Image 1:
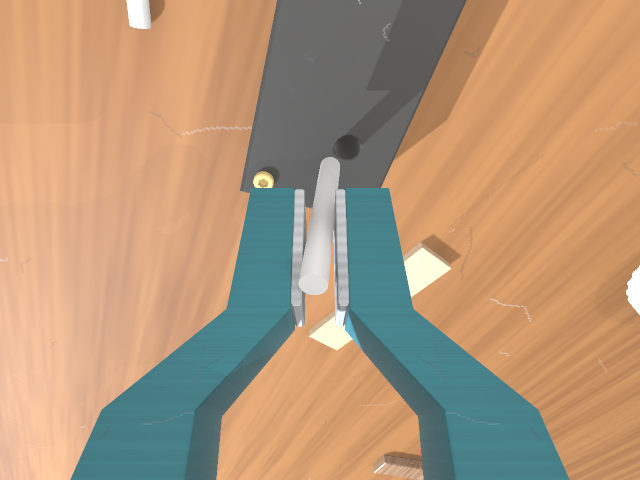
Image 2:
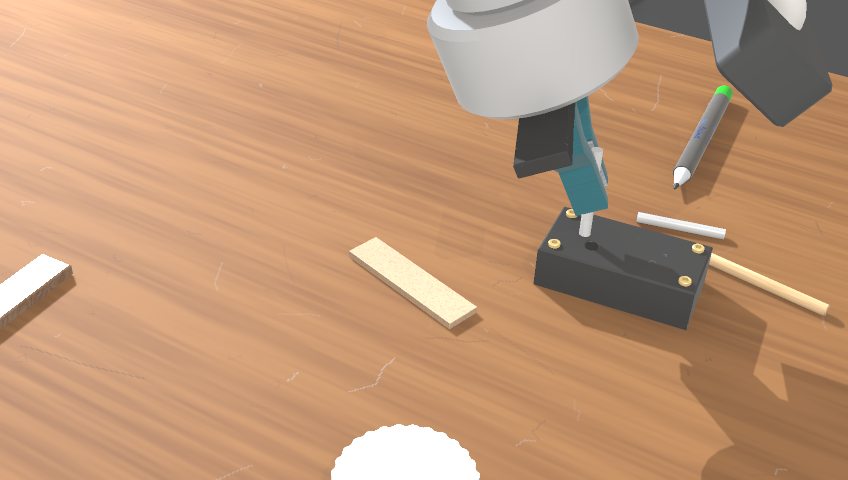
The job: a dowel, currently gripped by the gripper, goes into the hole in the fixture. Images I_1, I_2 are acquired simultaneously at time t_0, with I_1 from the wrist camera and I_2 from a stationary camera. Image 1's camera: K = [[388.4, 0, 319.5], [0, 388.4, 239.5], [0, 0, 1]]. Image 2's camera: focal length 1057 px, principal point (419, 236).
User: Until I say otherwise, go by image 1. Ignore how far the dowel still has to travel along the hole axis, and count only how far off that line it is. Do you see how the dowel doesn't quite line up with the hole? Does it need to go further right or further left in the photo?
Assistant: It needs to go further right.
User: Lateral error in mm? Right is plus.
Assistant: -4.6 mm
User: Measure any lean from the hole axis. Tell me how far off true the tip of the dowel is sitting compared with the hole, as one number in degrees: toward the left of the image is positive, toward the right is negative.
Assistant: -5°
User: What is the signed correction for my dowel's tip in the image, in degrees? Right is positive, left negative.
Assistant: -5°
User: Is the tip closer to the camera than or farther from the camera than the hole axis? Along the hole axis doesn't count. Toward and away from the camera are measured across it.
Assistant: farther
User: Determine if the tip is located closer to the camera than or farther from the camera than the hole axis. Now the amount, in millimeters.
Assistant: 3.0 mm farther
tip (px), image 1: (330, 166)
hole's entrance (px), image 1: (348, 147)
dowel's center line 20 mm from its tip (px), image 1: (323, 212)
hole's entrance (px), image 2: (591, 245)
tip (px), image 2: (584, 233)
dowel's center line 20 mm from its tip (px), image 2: (590, 193)
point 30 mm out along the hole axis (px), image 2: (601, 187)
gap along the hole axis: 2.7 mm
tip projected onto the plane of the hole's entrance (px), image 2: (583, 238)
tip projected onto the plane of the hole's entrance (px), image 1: (330, 160)
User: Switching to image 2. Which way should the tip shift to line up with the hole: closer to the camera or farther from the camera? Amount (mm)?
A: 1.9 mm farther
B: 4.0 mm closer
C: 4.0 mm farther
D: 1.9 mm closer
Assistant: B
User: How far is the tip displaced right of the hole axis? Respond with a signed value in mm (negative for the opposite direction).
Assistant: -3.8
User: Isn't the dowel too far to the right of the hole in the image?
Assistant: No
